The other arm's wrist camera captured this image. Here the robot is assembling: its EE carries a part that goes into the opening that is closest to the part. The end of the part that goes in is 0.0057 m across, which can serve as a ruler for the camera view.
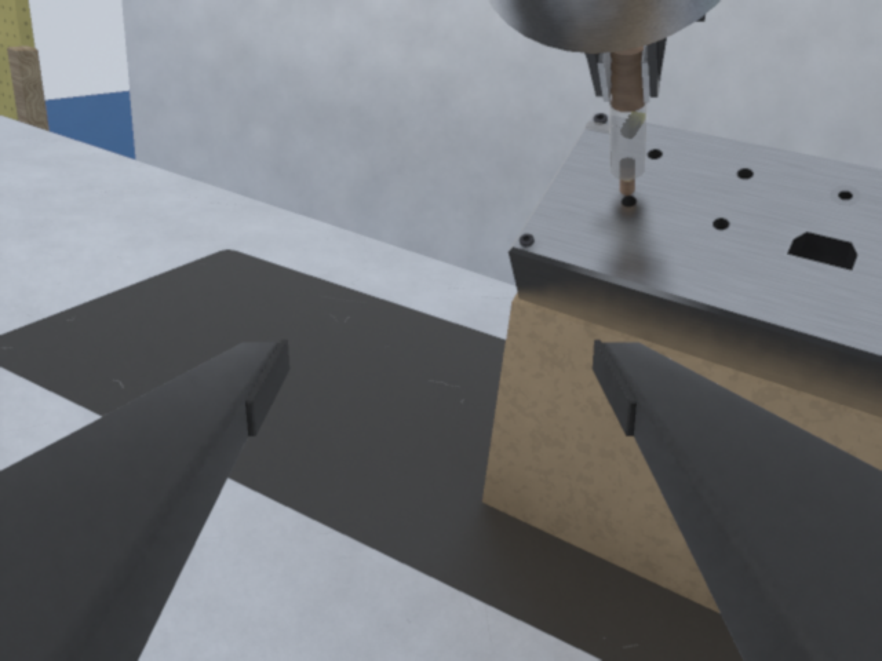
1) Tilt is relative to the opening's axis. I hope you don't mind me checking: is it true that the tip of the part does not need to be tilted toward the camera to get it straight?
Yes
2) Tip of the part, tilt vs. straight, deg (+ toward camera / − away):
6°
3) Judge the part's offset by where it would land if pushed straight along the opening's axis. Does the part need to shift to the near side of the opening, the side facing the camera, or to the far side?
near
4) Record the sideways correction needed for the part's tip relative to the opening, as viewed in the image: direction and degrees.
Right, 2°
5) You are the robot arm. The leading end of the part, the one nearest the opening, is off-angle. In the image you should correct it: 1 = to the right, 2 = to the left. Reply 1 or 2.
1
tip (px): (627, 190)
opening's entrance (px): (629, 201)
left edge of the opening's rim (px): (620, 201)
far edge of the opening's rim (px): (628, 195)
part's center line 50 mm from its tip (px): (628, 72)
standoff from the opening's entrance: 0.7 mm
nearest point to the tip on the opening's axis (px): (628, 200)
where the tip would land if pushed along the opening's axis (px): (627, 191)
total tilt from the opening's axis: 6°
